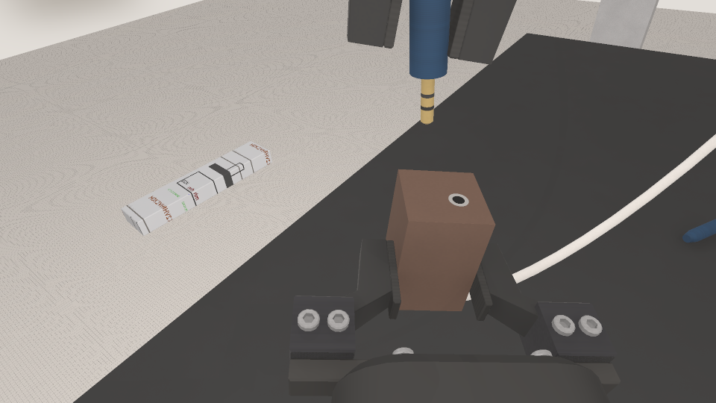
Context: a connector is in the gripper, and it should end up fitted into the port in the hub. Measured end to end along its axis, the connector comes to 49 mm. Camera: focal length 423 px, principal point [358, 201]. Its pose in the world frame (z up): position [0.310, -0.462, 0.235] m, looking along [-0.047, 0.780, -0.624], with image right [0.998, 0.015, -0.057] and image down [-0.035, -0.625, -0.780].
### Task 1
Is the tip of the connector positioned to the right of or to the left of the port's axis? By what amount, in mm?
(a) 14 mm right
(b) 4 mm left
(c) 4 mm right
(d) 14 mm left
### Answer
d
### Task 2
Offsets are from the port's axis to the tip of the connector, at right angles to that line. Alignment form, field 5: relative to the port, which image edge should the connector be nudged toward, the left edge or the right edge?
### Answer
Right edge
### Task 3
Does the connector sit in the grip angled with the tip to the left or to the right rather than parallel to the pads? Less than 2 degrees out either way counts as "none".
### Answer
right
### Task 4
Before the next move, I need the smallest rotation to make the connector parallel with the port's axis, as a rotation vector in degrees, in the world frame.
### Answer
[2, 9, 0]
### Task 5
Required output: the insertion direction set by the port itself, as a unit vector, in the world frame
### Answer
[-0.14, 0.00, -0.99]
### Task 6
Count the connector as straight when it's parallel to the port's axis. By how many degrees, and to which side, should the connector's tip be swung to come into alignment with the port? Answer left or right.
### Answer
9 degrees, left
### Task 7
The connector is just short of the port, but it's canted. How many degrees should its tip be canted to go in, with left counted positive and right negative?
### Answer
+9°
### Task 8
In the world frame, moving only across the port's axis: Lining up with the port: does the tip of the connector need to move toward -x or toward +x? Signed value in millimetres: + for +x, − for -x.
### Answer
14
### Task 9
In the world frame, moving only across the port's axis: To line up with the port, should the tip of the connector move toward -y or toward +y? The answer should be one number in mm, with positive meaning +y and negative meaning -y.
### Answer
-2
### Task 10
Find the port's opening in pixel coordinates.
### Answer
[458, 200]
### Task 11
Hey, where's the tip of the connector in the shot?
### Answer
[426, 122]
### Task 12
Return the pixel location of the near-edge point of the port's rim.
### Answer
[457, 203]
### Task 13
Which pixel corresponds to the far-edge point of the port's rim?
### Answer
[459, 196]
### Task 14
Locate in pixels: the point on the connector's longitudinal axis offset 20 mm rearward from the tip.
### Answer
[428, 48]
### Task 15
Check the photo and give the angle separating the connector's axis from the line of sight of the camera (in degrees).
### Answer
63
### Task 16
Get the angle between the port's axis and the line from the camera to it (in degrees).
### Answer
54
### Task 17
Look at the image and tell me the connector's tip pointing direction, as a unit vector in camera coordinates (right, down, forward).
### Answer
[0.07, 0.80, 0.60]
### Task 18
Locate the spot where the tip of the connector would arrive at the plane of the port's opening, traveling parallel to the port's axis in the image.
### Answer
[411, 192]
